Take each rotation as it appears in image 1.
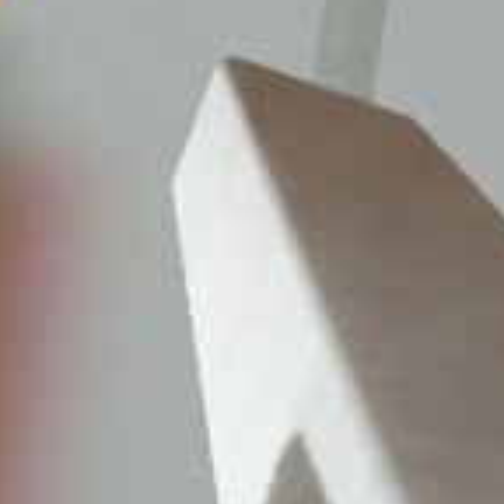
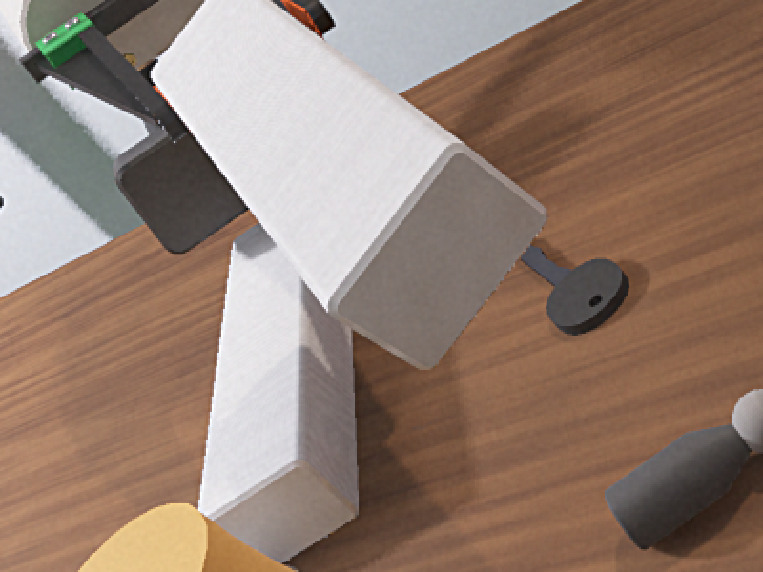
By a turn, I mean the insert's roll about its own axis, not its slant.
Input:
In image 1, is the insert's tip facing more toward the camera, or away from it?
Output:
Away
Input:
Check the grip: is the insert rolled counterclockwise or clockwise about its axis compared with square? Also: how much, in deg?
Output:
Clockwise, 19°
